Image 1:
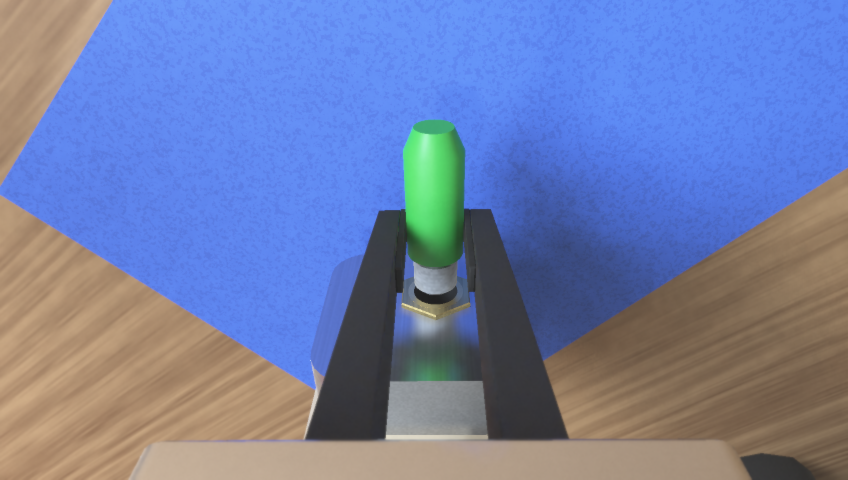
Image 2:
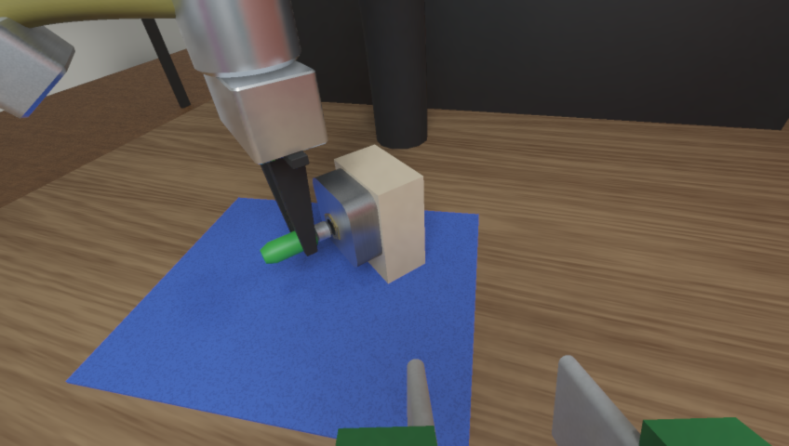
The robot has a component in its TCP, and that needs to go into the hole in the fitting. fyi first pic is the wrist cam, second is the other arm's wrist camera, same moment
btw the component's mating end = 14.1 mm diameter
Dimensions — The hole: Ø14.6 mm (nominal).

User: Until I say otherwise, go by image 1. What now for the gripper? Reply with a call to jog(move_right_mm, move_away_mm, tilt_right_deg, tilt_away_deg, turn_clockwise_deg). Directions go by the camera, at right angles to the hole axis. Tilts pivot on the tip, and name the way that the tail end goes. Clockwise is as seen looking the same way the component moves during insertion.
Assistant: jog(-0.1, -0.1, 0, 0, 0)
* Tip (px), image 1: [435, 285]
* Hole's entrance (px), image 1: [435, 290]
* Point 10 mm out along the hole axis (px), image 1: [435, 266]
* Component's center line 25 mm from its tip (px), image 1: [434, 221]
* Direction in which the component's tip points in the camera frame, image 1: [0.02, 0.83, 0.55]
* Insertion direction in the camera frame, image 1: [0.02, 0.84, 0.55]
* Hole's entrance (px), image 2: [331, 226]
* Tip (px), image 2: [329, 227]
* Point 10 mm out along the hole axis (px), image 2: [320, 231]
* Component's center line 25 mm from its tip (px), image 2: [300, 240]
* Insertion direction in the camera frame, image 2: [0.83, -0.39, 0.40]
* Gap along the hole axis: 2.0 mm
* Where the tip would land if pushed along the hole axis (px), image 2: [331, 226]
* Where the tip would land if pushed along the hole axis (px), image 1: [435, 290]
